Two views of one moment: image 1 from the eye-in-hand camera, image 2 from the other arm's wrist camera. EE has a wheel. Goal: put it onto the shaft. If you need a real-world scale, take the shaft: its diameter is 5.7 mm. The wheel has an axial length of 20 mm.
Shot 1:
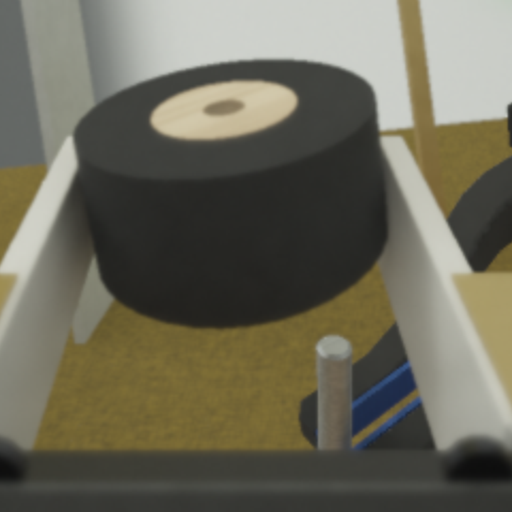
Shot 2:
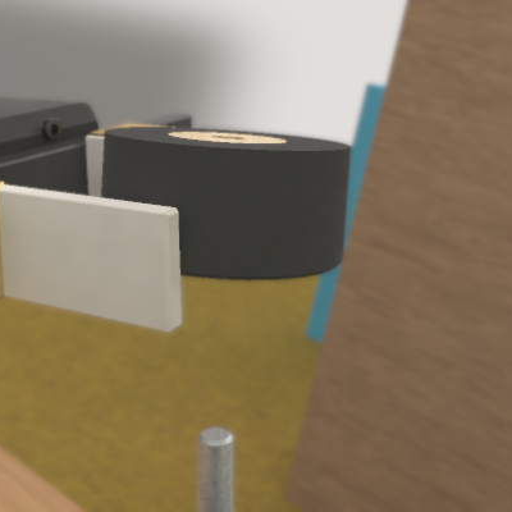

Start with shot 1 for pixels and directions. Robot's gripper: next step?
Swing the wheel's tail end 5° right, pivoting on its leading end. Move the wheel 13.7 mm right and 8.6 mm to the far side. Then slide it straight on.
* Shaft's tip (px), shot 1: (334, 344)
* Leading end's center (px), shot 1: (242, 236)
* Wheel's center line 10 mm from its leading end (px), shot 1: (233, 173)
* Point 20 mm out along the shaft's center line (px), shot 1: (333, 235)
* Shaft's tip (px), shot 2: (215, 434)
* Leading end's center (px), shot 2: (220, 252)
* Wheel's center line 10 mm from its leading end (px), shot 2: (224, 195)
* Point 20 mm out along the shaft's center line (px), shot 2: (215, 313)
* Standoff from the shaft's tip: 25.3 mm
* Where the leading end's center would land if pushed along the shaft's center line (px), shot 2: (220, 391)
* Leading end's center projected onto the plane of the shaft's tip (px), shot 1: (248, 383)
